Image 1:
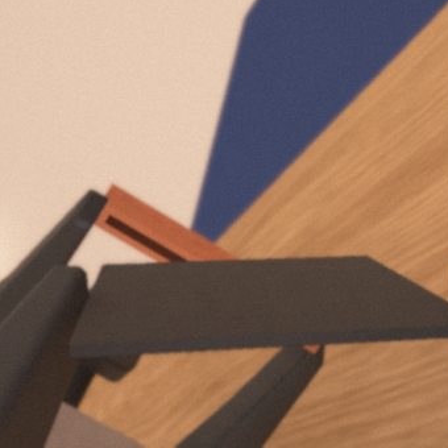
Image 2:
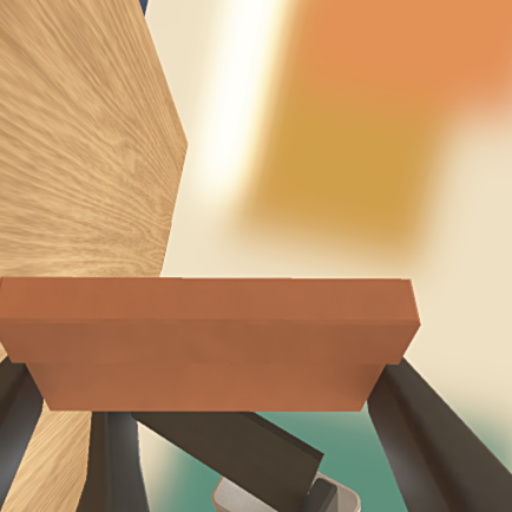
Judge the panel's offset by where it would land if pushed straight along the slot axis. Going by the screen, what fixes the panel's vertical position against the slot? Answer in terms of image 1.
Bring it lower

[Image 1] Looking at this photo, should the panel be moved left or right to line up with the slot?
It should be moved left.

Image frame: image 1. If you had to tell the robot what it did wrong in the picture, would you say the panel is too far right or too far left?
I'd say it's too far right.

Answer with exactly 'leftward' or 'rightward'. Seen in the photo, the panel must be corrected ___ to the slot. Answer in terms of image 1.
leftward

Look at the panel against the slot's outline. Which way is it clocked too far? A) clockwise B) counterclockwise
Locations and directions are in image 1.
B

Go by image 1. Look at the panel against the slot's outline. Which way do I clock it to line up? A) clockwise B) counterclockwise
A
